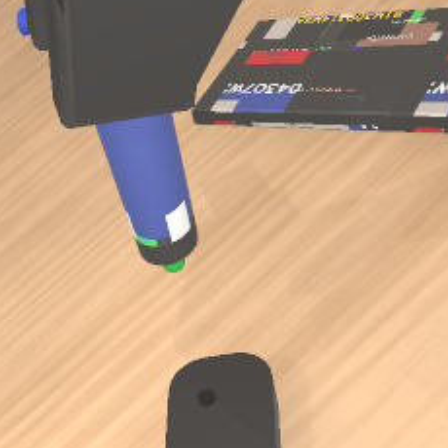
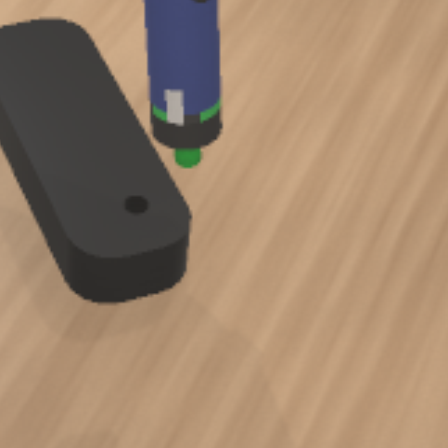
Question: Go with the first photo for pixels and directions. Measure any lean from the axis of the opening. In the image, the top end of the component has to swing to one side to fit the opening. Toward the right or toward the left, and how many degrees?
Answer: Toward the left, 2°

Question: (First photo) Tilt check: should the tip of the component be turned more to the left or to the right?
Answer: right

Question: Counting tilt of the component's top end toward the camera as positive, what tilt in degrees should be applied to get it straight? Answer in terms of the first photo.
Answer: -7°

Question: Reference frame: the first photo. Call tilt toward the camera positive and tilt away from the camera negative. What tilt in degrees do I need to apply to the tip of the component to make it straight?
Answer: +7°

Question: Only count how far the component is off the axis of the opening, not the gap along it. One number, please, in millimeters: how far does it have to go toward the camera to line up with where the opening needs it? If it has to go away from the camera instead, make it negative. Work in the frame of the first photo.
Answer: +15.1 mm
